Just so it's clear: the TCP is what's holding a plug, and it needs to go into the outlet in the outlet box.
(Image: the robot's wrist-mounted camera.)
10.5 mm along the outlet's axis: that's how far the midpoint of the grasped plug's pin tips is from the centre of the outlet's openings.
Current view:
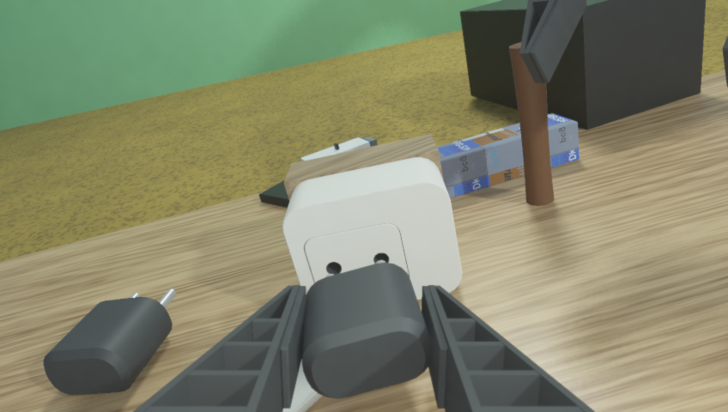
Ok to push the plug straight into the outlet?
No. Tilt the plug's tail end 5° left and 3° away from the camera, pivoting on its tip. Roll it 2° clockwise, as seen from its tail end. Shift the plug 0.6 mm right and 3.1 mm away from the camera. Then push it straight in.
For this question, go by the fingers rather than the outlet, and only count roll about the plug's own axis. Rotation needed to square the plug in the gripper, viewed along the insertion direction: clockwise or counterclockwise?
Clockwise
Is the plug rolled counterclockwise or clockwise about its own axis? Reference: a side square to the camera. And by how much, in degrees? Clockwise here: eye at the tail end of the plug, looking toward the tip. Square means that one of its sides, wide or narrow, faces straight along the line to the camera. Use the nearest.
counterclockwise, 8°
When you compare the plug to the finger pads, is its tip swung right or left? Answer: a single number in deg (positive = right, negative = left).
-5
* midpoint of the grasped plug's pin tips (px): [355, 271]
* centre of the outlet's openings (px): [357, 264]
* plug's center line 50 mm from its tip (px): [368, 359]
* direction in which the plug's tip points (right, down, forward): [-0.08, -0.36, 0.93]
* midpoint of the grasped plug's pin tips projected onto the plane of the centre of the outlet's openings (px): [356, 257]
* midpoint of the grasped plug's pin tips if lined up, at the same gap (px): [357, 278]
